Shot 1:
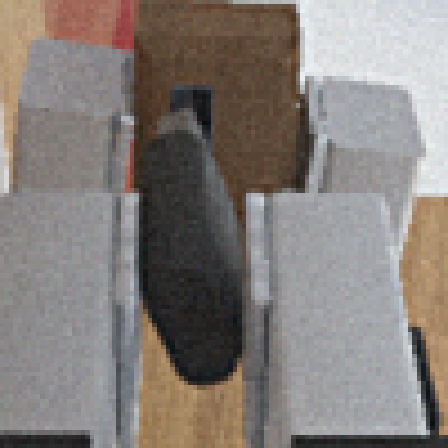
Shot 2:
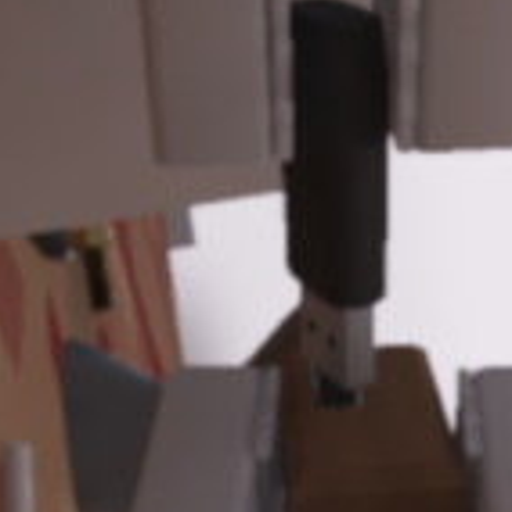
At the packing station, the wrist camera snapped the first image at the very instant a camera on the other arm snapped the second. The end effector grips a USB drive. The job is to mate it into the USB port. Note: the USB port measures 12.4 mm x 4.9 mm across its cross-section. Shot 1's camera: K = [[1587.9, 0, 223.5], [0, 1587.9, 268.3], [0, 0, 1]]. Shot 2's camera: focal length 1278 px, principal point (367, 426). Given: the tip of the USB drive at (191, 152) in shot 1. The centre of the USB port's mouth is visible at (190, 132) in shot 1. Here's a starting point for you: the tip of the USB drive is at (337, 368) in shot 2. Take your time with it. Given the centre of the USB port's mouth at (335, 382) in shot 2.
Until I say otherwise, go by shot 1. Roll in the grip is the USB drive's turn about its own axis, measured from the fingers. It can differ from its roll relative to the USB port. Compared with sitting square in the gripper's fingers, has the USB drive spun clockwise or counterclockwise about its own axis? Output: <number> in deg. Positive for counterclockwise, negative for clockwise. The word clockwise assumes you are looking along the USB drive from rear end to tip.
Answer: 22

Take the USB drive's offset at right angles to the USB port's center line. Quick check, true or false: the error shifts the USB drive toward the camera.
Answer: False

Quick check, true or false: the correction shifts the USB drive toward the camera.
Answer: True

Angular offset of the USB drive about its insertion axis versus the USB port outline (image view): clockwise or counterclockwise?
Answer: counterclockwise

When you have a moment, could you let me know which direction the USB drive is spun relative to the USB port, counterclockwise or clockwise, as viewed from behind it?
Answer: Counterclockwise

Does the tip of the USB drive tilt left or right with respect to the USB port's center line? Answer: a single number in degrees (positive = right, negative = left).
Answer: 0

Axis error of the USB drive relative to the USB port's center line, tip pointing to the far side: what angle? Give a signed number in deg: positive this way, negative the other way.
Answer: 1
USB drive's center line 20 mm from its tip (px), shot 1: (191, 219)
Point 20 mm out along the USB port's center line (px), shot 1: (189, 199)
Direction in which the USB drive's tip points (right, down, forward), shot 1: [-0.02, -0.47, 0.88]
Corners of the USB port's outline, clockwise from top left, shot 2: (313, 361), (349, 359), (359, 405), (320, 407)
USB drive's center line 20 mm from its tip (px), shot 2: (334, 224)
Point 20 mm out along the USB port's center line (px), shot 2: (332, 243)
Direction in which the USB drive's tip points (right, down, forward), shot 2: [0.00, 0.86, 0.51]
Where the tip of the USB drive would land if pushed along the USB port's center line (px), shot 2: (337, 388)
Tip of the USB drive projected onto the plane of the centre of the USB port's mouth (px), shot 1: (191, 142)
